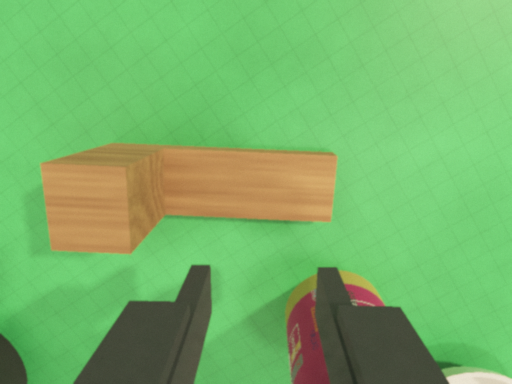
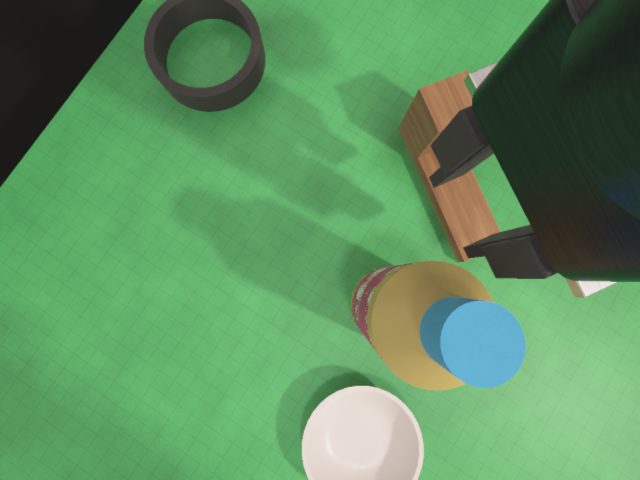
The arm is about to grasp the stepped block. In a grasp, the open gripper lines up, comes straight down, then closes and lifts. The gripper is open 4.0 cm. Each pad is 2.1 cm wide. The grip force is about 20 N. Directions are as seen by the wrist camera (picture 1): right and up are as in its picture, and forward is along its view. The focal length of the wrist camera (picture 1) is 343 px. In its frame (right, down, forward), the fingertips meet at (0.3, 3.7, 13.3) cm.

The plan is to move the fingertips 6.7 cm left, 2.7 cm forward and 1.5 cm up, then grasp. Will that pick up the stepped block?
Yes
